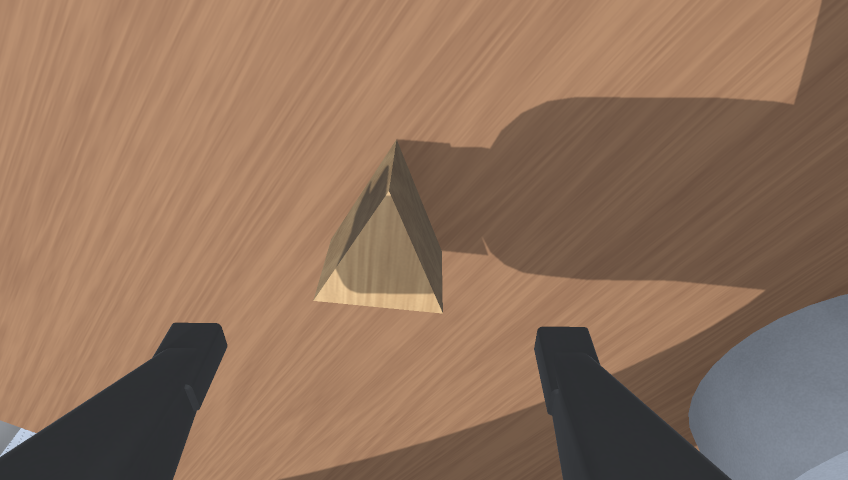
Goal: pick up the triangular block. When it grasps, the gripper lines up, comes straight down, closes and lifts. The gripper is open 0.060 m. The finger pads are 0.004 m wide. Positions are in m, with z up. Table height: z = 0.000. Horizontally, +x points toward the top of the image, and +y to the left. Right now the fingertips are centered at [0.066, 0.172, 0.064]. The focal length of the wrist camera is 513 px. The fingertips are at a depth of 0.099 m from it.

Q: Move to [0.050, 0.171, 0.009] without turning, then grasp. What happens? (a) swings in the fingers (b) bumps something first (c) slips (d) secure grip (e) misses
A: d
